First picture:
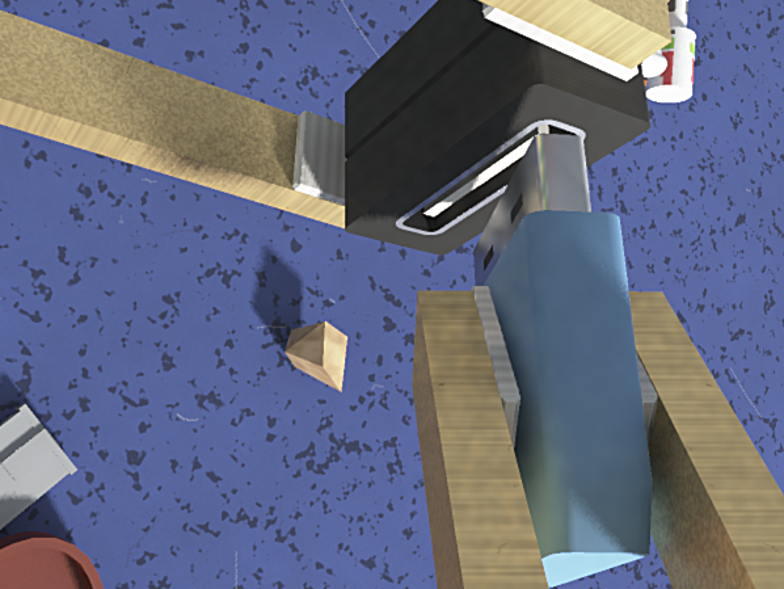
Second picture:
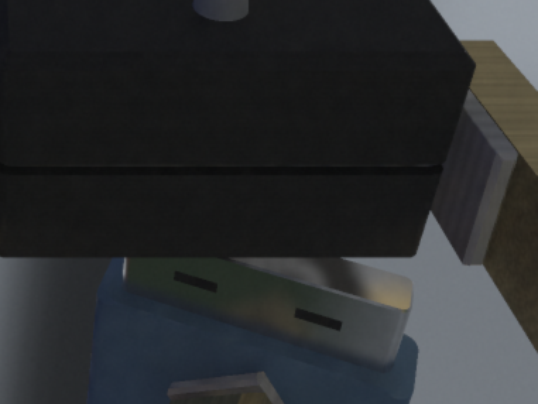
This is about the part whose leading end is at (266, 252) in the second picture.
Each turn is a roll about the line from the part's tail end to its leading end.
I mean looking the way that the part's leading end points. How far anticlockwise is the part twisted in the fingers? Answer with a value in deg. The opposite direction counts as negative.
-4
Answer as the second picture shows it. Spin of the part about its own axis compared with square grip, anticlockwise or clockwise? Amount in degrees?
anticlockwise, 4°
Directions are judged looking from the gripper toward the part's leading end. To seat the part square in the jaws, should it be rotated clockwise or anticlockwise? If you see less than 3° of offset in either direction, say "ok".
anticlockwise
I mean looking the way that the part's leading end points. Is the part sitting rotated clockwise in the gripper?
yes
